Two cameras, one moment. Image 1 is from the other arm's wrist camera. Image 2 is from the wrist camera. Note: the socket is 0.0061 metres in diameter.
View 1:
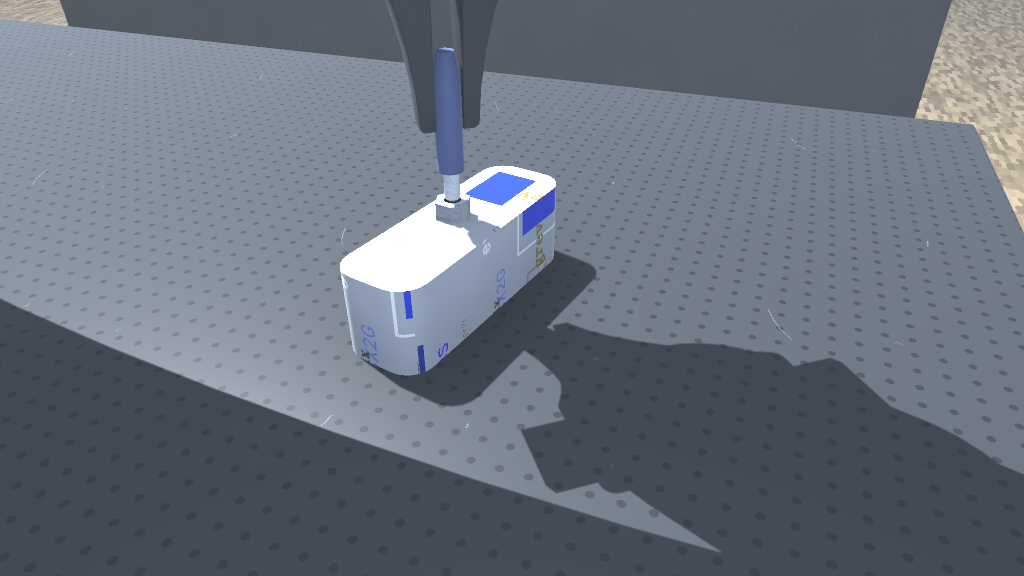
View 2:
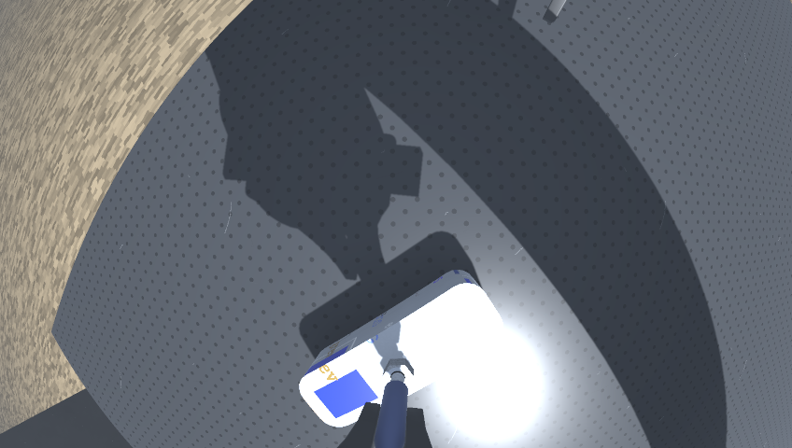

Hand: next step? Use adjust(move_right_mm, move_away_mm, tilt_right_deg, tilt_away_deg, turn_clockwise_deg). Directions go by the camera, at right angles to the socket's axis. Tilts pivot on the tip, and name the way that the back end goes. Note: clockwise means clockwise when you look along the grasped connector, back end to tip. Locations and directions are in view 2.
adjust(0.0, 0.0, 0, 0, 0)
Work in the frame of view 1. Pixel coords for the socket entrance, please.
(452, 199)
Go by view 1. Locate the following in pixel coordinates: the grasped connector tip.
(452, 199)
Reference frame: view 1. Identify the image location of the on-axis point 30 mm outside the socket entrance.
(447, 115)
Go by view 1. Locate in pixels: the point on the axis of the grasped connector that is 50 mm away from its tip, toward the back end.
(444, 52)
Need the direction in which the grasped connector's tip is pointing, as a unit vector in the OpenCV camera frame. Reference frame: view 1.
[0.01, 0.84, 0.54]
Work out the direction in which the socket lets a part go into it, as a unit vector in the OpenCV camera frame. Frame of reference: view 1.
[0.01, 0.84, 0.54]
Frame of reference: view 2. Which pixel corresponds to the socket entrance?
(397, 377)
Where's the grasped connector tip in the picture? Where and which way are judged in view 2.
(397, 377)
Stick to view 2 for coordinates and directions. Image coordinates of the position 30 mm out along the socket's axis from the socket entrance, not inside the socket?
(392, 417)
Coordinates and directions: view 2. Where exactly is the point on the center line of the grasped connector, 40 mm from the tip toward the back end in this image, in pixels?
(390, 435)
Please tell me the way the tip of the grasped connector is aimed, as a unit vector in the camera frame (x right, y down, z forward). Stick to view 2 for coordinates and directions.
[0.06, -0.04, 1.00]
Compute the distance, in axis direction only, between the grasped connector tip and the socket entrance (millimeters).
0.1 mm
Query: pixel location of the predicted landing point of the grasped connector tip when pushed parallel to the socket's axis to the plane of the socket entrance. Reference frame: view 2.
(397, 377)
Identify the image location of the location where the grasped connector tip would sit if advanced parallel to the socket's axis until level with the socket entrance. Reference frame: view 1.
(452, 199)
